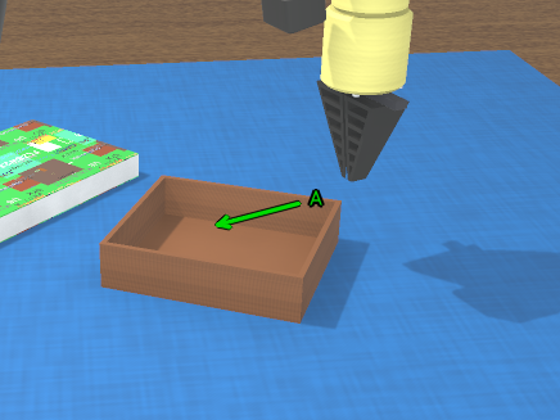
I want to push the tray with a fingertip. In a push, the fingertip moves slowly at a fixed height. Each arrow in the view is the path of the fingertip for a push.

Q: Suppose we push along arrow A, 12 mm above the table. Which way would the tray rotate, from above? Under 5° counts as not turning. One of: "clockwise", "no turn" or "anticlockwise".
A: anticlockwise

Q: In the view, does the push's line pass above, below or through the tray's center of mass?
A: Above it

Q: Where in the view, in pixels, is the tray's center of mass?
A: (224, 250)

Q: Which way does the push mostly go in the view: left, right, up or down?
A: left

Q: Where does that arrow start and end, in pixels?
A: From (298, 203) to (218, 224)
